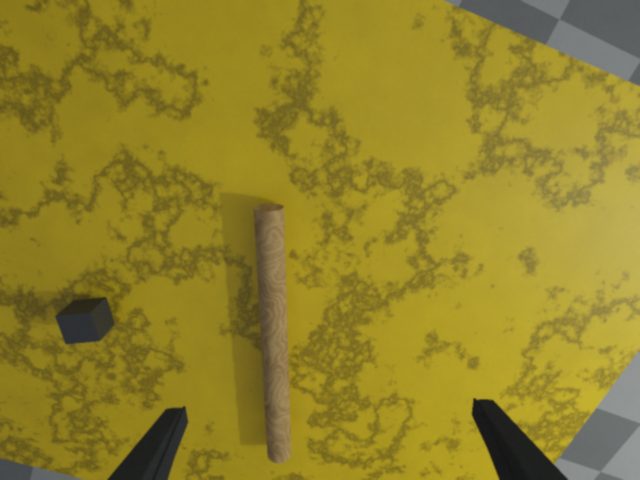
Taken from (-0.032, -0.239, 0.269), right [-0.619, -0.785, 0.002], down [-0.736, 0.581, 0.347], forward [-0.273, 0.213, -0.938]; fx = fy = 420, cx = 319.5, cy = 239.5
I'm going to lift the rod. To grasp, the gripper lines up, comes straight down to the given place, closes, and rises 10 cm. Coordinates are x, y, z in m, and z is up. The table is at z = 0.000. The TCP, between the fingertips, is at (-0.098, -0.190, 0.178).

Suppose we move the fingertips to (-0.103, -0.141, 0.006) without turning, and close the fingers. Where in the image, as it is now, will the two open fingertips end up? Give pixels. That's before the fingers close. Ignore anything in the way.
(215, 268) and (327, 265)

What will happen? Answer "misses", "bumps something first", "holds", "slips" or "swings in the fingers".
holds

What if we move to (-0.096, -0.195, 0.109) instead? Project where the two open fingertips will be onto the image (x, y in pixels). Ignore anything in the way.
(240, 283) and (423, 278)

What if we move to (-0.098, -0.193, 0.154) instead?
(214, 355) and (453, 348)

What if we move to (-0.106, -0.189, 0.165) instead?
(213, 398) and (464, 391)

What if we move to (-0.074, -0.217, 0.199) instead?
(164, 345) and (560, 334)

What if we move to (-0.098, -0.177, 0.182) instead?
(149, 446) and (435, 438)

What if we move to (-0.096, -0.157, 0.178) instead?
(100, 465) and (369, 458)
